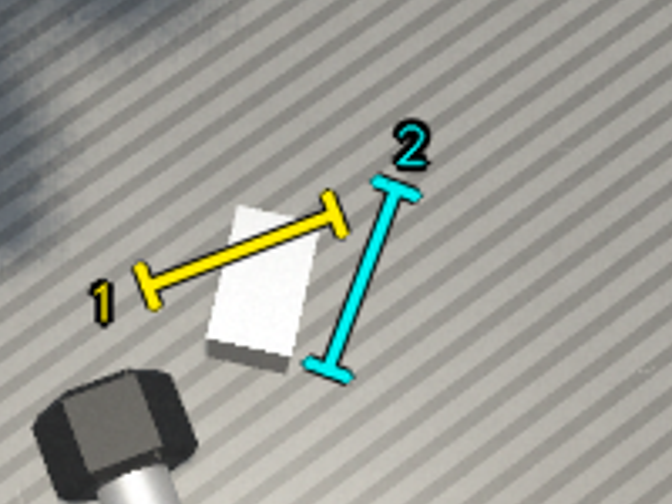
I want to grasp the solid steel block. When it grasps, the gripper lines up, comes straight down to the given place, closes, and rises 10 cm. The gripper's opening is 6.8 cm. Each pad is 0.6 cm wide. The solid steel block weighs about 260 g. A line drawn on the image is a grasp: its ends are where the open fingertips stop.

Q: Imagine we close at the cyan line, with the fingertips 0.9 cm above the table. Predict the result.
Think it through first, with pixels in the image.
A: Open fingertips: (327, 369) and (396, 188)
Way in: clear.
Between the pads: nothing. They close 1.0 cm to the side of it.
Answer: The fingers miss it, and close on air.
